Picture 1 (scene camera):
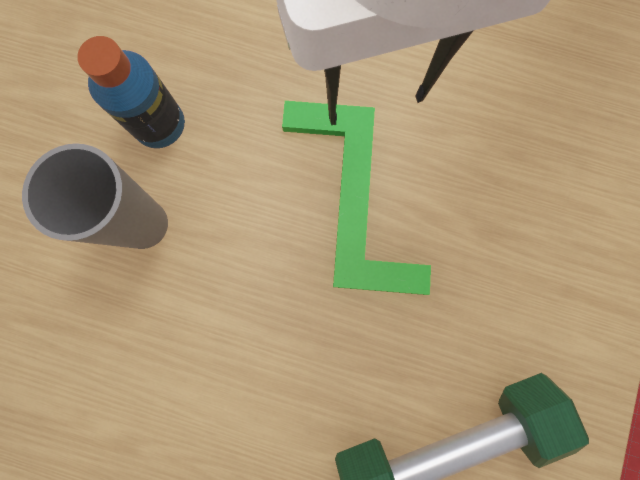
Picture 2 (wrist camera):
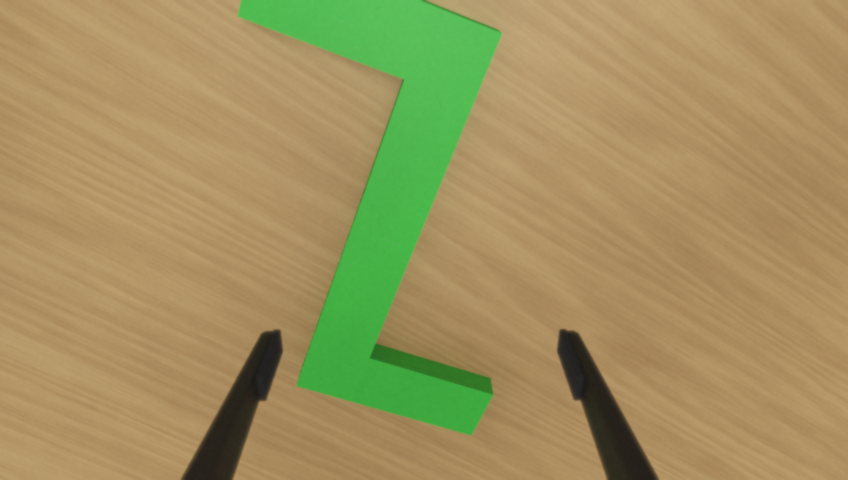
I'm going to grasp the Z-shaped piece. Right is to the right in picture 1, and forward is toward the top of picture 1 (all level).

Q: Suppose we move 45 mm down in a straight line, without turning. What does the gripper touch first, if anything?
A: Nothing
